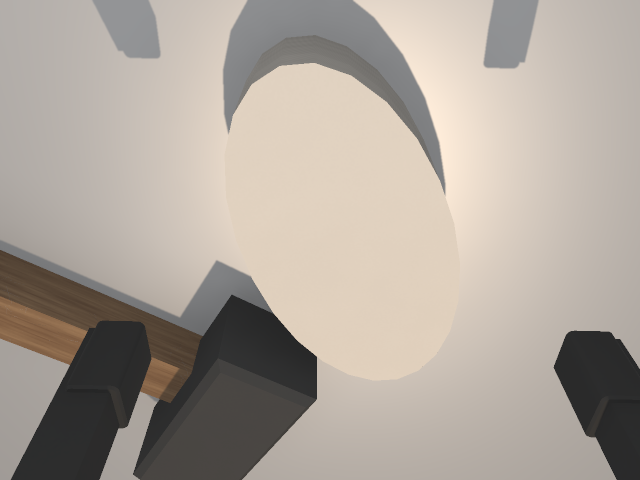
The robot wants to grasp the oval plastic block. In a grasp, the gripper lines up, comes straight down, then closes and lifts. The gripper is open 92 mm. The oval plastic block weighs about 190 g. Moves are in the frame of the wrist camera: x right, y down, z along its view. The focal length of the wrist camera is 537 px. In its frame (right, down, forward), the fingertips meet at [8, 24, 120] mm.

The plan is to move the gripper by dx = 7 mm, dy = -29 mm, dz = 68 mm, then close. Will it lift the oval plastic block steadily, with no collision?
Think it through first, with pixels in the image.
Open fingertips: [230, 221] and [492, 228]
Their height above the table: 16 mm
Way in: clear.
The fingers overlap it by 15 mm from their tips.
Width at the pads: 74 mm
Once gripped, the pads press on it about 10° from head-on.
Weight: about 190 g
Center of mass: [347, 227], 1 mm horizontally from the middle of where it's gripped
The pads can hold that.
Answer: Yes

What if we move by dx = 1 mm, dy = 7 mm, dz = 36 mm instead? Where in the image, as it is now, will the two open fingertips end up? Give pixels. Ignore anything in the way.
[192, 343] and [509, 350]

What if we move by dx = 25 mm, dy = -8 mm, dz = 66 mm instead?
[280, 282] and [545, 288]

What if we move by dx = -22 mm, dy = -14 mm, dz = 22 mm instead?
[94, 272] and [440, 280]

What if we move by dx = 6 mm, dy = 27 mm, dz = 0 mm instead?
[175, 463] and [584, 470]
